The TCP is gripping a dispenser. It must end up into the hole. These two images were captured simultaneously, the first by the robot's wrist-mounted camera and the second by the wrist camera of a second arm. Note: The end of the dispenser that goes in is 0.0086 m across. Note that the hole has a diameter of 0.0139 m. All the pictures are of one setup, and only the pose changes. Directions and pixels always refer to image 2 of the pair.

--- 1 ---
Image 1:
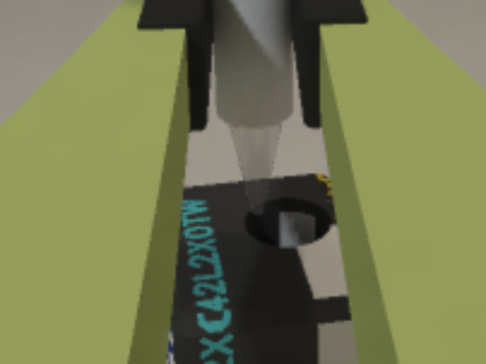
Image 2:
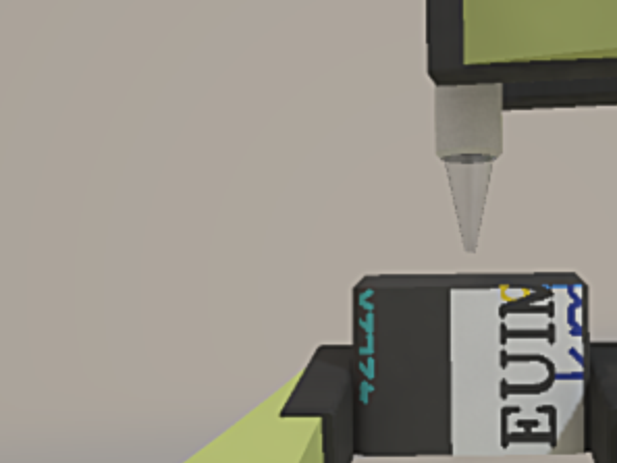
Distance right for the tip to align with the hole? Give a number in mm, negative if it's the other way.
-3.0

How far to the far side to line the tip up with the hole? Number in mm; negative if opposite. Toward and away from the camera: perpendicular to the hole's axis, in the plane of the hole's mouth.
5.2

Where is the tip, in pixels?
[470, 252]

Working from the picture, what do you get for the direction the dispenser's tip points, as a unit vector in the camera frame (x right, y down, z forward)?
[0.01, 1.00, -0.03]

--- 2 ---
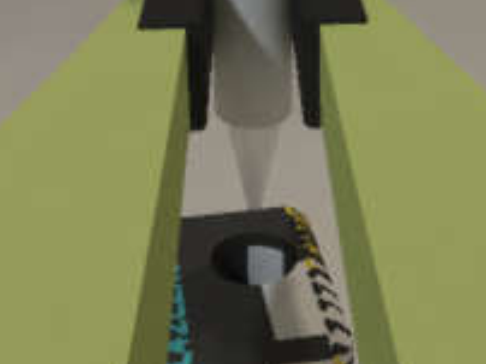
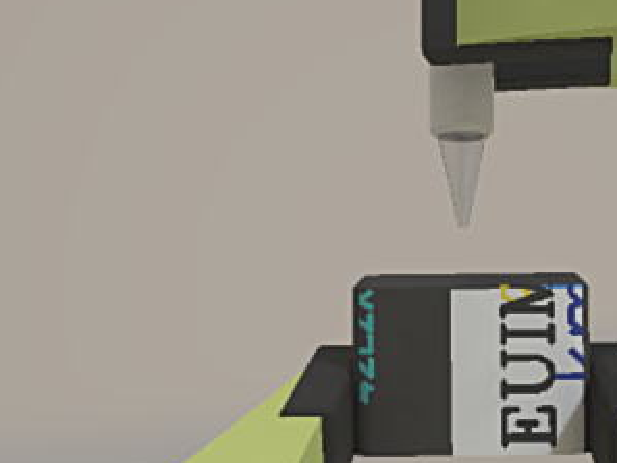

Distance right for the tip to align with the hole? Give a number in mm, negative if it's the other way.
-1.8

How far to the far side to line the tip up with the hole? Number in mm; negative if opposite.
0.0

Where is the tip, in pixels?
[462, 226]

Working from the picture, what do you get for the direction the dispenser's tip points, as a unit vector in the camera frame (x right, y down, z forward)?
[0.01, 1.00, -0.04]

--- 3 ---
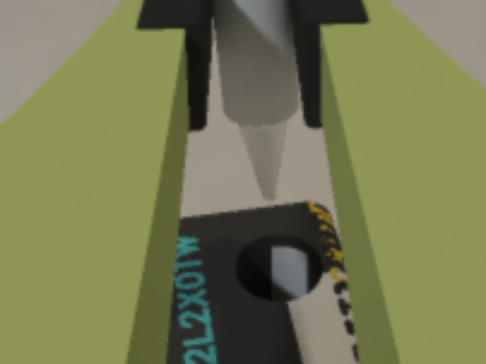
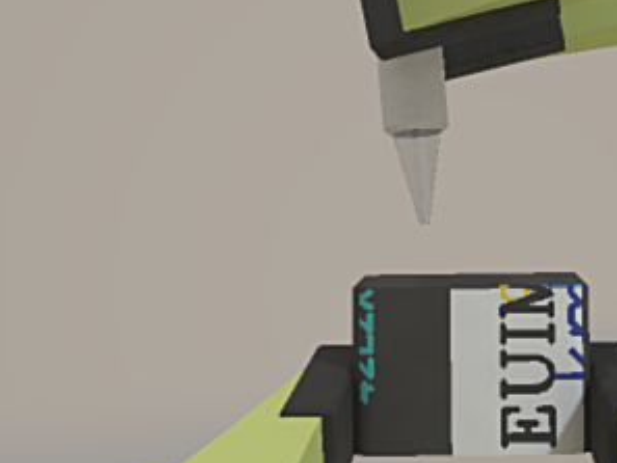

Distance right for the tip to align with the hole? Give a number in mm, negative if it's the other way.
4.9

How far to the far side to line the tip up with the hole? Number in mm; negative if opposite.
0.3

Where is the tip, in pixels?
[424, 224]

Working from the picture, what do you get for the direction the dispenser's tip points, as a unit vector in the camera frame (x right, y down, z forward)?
[0.09, 1.00, 0.02]

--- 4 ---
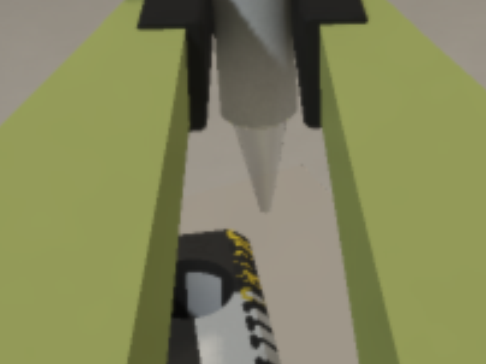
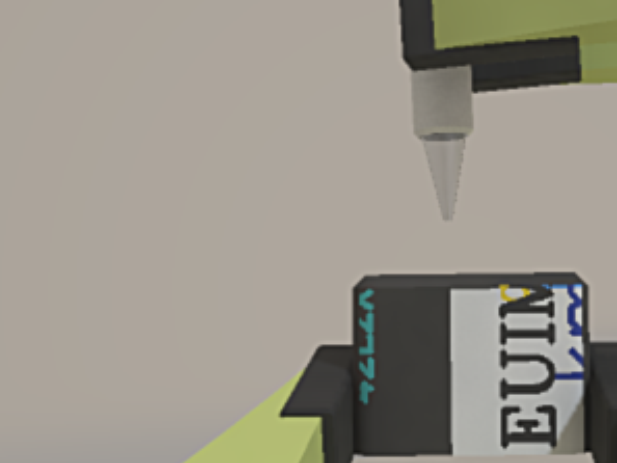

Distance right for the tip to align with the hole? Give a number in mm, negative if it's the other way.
0.8

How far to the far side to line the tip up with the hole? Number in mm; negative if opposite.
-12.4

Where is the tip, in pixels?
[447, 220]

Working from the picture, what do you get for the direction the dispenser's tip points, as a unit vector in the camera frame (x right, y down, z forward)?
[0.05, 1.00, 0.00]

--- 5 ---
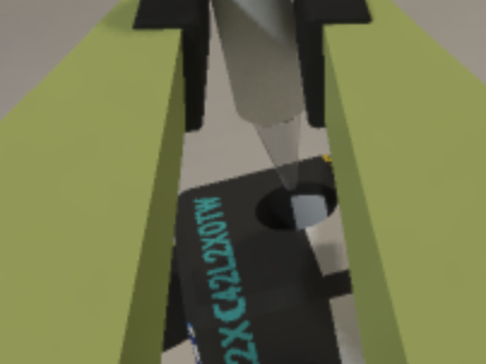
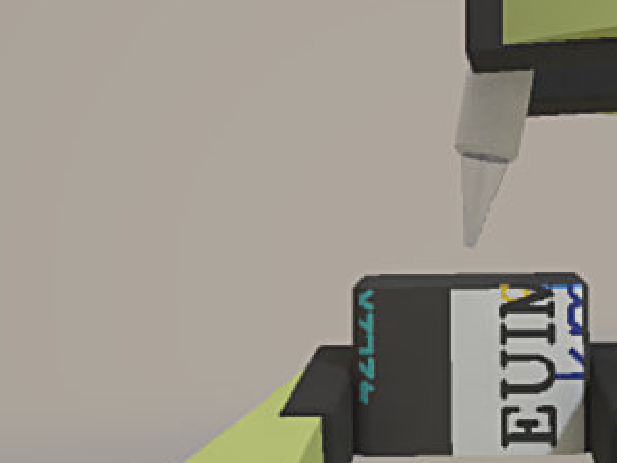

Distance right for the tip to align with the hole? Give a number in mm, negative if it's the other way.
-3.0

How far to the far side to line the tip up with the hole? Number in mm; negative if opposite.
0.5

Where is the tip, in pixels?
[469, 247]

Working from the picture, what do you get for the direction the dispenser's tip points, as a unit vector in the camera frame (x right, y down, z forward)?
[-0.17, 0.99, 0.00]

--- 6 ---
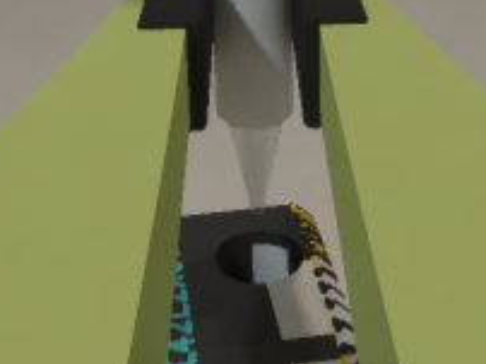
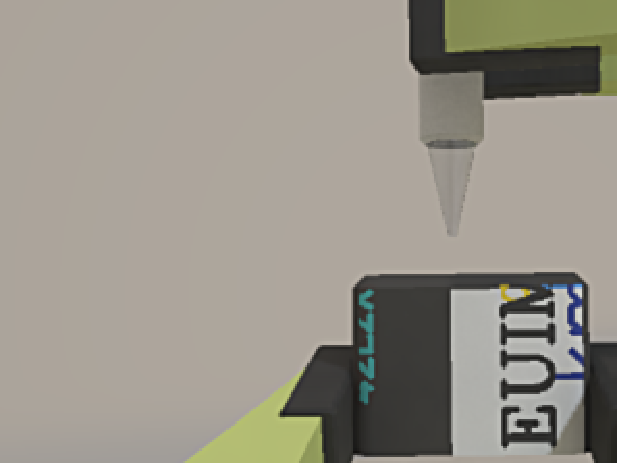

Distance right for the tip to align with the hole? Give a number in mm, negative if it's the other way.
0.0

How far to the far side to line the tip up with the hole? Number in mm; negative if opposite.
0.0

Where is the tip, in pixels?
[452, 235]

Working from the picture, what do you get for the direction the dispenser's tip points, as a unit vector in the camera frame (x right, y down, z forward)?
[0.01, 1.00, -0.03]
